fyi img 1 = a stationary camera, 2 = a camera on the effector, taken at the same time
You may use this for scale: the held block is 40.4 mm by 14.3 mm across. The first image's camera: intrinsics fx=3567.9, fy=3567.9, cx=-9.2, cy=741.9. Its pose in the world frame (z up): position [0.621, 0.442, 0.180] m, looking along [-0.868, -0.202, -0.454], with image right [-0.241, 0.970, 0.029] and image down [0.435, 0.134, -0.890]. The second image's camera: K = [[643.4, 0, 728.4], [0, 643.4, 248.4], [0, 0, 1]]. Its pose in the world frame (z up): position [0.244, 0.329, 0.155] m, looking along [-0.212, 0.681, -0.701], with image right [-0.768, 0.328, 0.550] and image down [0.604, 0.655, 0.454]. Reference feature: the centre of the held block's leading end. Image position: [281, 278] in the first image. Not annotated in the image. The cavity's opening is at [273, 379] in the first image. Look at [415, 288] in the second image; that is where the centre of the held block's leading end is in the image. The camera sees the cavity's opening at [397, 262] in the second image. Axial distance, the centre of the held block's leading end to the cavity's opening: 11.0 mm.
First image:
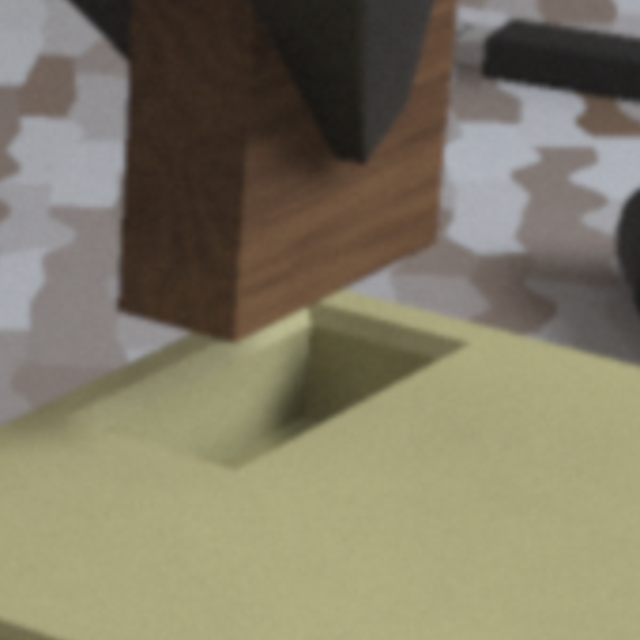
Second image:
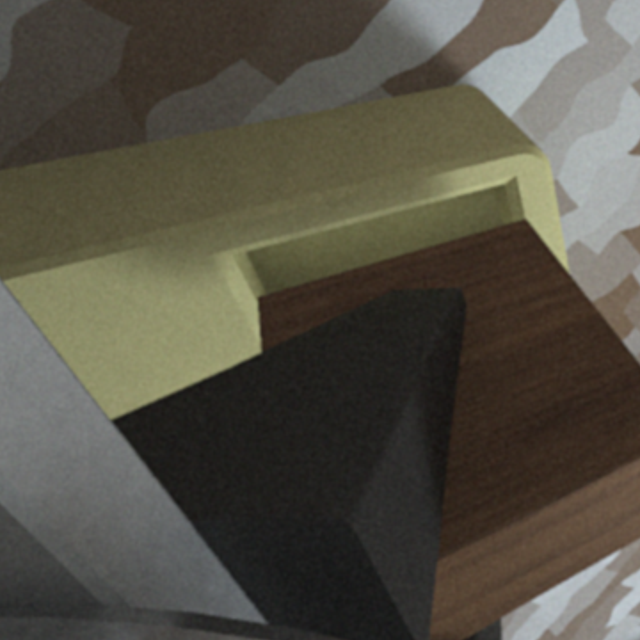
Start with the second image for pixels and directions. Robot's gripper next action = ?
It's lined up and straight, so push it straight in.
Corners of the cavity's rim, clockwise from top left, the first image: [89, 417], [311, 307], [446, 343], [230, 459]
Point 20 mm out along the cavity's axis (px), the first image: [285, 199]
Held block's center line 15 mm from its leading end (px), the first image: [290, 141]
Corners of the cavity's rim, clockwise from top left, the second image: [232, 260], [507, 187], [524, 263], [276, 344]
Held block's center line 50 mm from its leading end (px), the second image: [507, 508]
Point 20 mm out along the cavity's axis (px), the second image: [421, 322]
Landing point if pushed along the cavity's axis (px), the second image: [402, 258]
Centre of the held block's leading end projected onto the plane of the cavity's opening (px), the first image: [274, 375]
